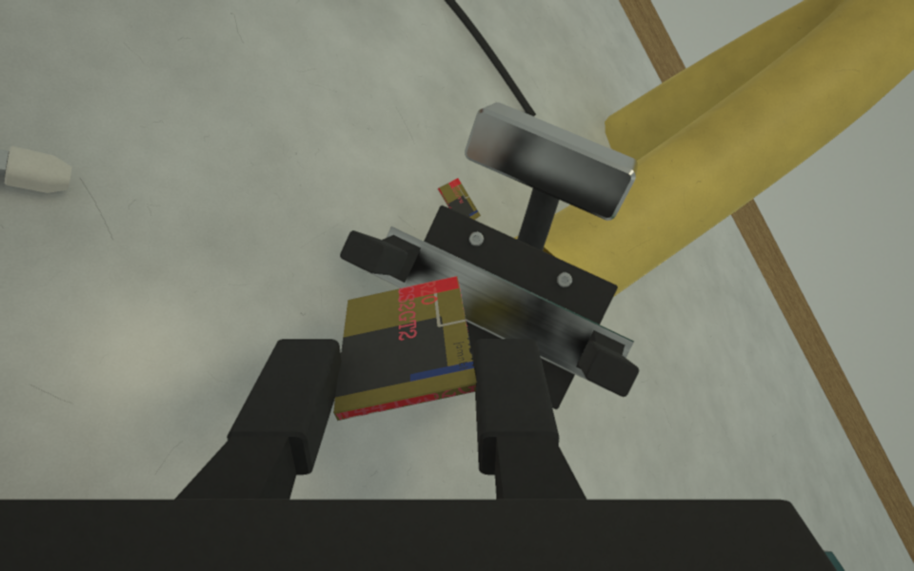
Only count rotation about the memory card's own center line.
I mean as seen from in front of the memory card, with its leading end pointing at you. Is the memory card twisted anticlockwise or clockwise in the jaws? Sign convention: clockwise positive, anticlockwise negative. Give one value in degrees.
11.0
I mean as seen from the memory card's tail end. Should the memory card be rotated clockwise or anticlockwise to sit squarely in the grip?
Clockwise
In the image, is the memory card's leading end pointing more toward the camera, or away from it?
Away
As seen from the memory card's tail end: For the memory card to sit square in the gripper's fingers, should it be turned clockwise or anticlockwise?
Clockwise
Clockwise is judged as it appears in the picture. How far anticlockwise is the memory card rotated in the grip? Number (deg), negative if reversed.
11.0
